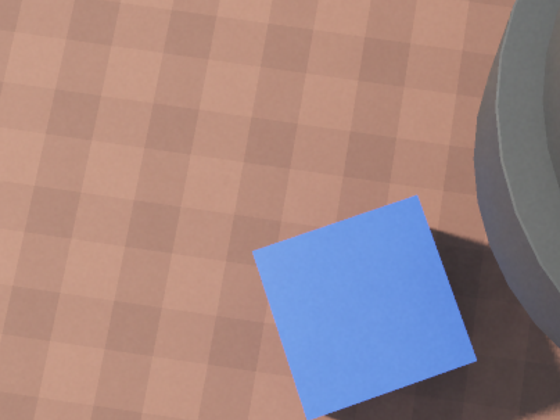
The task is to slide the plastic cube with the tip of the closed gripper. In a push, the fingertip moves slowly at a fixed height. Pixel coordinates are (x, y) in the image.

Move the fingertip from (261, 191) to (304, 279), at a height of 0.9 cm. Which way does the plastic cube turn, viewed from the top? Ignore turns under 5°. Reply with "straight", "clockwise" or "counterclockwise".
counterclockwise
